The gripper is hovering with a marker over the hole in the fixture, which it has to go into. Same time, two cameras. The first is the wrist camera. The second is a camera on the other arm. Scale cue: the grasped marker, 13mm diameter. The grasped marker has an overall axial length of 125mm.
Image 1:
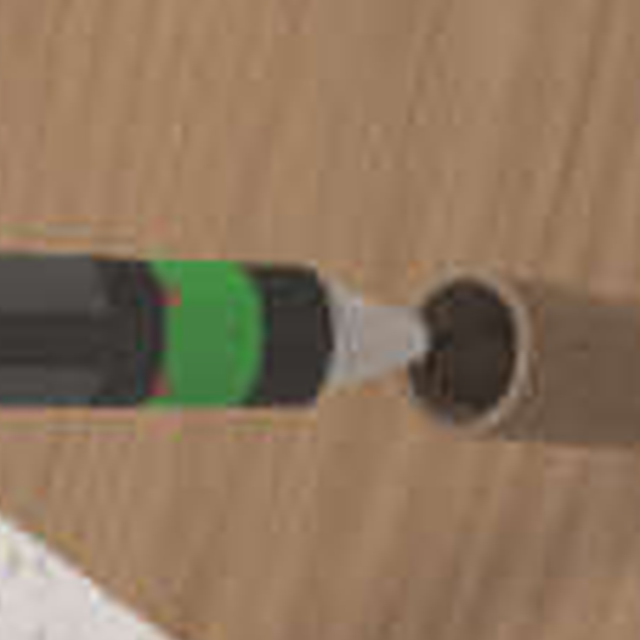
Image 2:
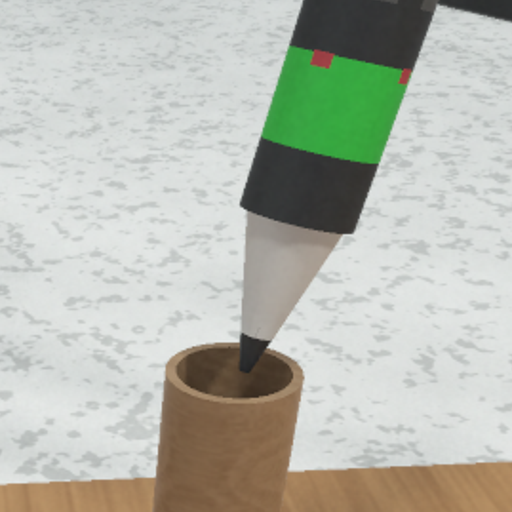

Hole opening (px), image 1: (462, 351)
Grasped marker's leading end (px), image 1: (453, 340)
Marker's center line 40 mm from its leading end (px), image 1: (76, 331)
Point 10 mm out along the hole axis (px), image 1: (396, 341)
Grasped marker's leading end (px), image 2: (244, 371)
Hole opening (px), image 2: (233, 371)
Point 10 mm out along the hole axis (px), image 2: (244, 292)
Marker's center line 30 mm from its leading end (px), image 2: (334, 103)
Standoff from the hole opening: 0.0 cm
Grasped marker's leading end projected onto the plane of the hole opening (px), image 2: (244, 373)
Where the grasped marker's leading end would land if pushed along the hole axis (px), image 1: (456, 341)

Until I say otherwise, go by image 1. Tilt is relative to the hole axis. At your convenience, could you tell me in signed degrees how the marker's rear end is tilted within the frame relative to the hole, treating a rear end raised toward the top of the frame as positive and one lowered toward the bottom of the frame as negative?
-5.3°

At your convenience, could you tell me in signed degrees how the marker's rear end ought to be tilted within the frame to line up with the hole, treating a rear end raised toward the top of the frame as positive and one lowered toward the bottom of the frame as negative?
+5.3°

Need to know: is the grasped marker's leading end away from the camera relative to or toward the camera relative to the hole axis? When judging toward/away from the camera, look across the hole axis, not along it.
Away

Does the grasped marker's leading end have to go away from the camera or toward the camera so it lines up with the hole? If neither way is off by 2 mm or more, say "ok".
ok

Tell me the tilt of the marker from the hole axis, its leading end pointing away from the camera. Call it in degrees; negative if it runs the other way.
-14.9

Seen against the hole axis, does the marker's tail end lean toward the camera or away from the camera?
Away

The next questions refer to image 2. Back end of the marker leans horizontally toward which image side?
Right
